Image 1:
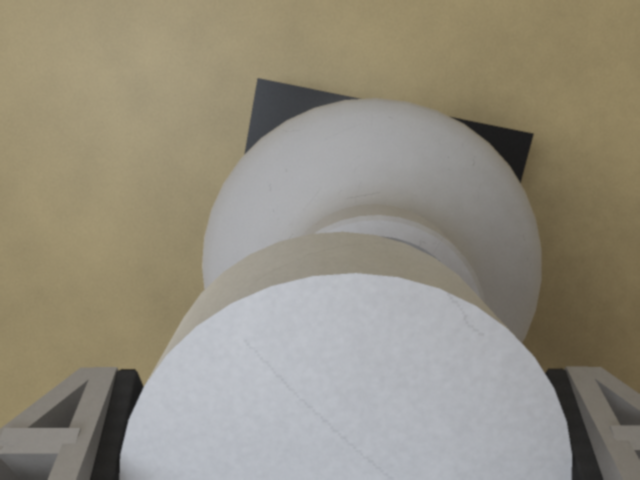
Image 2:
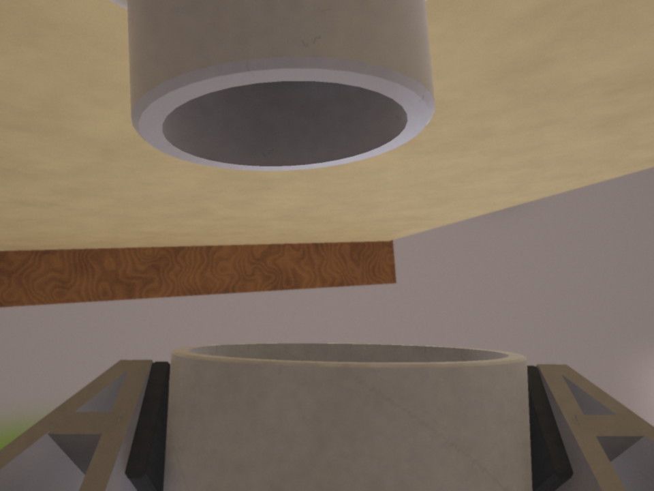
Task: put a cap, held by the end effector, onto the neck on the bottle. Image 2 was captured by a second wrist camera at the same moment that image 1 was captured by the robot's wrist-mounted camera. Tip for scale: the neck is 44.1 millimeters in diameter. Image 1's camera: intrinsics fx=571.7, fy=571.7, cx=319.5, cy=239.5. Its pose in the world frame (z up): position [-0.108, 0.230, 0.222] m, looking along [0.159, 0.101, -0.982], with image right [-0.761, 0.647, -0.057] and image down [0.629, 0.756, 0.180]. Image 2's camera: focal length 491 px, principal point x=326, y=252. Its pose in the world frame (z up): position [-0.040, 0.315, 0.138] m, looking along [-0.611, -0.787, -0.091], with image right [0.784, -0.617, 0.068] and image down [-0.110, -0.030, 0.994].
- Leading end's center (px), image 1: x=337, y=400
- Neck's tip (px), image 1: x=375, y=325
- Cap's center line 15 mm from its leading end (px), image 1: x=344, y=464
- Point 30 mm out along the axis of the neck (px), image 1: x=383, y=393
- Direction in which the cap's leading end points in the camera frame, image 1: [-0.03, -0.23, 0.97]
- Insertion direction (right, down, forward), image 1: [0.06, -0.18, 0.98]
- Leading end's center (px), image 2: x=346, y=350
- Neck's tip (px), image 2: x=287, y=133
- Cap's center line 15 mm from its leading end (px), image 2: x=345, y=457
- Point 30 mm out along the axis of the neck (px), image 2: x=299, y=333
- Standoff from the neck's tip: 32.9 mm
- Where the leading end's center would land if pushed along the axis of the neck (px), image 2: x=330, y=131
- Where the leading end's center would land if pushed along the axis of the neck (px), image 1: x=341, y=324
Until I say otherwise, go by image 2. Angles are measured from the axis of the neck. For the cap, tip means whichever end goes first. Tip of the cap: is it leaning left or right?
Right.
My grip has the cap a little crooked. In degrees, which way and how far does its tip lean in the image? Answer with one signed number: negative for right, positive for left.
-5°
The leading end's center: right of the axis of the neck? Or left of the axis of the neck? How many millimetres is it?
Right, 6.6 mm
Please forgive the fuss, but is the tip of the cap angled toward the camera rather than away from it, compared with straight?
No
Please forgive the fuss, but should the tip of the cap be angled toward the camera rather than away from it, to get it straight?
Yes
